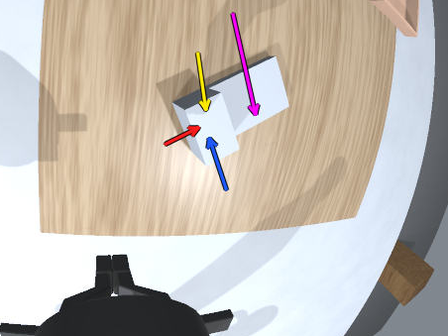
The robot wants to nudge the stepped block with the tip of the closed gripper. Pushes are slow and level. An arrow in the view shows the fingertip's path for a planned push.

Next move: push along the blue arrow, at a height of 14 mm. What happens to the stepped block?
It slides, and turns clockwise by about 20° (seen from above).
